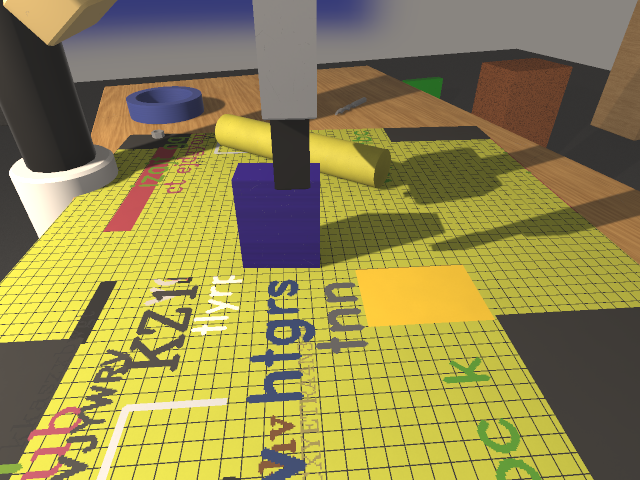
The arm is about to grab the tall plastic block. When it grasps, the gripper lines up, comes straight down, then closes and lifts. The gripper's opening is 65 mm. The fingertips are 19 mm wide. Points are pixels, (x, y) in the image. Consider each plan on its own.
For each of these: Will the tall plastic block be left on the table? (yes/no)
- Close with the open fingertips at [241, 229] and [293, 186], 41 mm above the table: no
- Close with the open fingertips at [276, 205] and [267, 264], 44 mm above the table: yes
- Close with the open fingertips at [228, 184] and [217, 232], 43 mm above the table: yes
